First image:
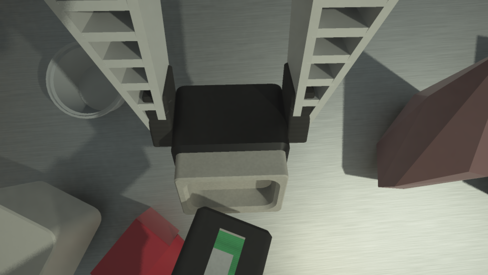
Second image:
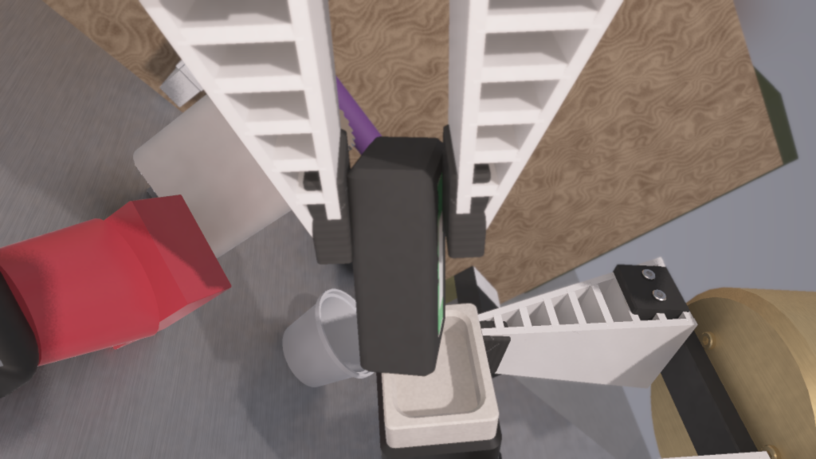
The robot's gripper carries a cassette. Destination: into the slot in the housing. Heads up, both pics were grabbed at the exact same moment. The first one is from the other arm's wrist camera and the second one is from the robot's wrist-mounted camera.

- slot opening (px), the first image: (232, 197)
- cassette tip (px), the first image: (232, 225)
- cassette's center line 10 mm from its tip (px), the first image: (221, 257)
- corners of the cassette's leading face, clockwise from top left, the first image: (204, 205), (269, 231), (257, 243), (197, 220)
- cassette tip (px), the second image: (405, 344)
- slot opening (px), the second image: (434, 360)
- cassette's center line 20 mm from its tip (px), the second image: (402, 263)
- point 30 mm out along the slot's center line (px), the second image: (435, 269)
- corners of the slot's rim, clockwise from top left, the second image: (390, 318), (465, 312), (483, 407), (398, 415)
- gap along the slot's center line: 6 mm
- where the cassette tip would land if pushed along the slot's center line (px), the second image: (406, 361)
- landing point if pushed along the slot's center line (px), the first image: (231, 206)
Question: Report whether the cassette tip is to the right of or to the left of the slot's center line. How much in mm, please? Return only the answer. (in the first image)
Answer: 0 mm
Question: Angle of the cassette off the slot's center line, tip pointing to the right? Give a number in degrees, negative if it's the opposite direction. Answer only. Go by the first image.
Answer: 19
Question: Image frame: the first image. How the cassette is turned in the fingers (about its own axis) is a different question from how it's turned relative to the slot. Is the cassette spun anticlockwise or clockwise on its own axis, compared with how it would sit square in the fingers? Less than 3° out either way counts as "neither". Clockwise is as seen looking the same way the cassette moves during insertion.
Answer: clockwise
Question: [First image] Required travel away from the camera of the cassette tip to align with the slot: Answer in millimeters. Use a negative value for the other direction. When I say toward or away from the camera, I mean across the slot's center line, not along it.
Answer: -6
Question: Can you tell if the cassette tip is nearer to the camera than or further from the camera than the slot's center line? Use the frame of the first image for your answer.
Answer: further
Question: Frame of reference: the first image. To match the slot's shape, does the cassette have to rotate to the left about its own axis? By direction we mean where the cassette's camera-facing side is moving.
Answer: yes
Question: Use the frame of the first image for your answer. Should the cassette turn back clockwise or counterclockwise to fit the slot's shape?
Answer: counterclockwise
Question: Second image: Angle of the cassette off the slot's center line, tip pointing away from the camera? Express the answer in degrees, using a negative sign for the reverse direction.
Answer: -19
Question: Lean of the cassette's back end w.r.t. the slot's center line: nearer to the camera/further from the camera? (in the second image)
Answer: further
